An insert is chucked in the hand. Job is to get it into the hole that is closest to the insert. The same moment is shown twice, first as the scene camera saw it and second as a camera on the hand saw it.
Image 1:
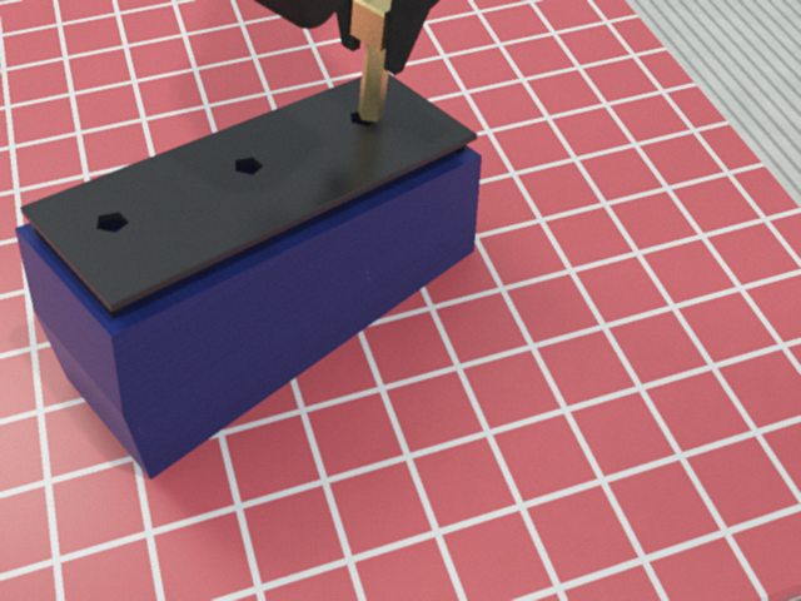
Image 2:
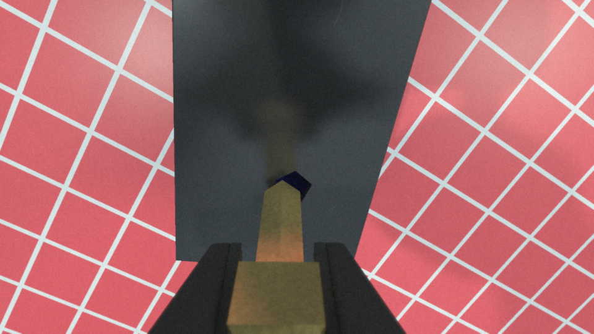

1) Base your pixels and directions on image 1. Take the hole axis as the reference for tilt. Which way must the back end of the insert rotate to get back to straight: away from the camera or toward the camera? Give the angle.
Away from the camera, 2.4°

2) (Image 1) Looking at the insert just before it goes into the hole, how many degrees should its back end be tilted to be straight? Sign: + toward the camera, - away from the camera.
-2.4°

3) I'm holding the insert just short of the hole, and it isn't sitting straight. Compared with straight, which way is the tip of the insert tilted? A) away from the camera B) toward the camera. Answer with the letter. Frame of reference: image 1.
A

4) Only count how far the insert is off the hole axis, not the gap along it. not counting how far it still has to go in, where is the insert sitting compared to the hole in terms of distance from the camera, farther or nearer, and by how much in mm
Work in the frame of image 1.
nearer, 1.1 mm

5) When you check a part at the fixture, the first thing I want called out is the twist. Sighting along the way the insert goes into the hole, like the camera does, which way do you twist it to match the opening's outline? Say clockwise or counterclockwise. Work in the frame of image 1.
clockwise

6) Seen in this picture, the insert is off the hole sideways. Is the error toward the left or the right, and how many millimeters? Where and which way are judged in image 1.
Toward the right, 3.0 mm

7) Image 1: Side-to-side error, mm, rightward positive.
3.0 mm

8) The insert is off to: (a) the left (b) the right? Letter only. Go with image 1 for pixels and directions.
b
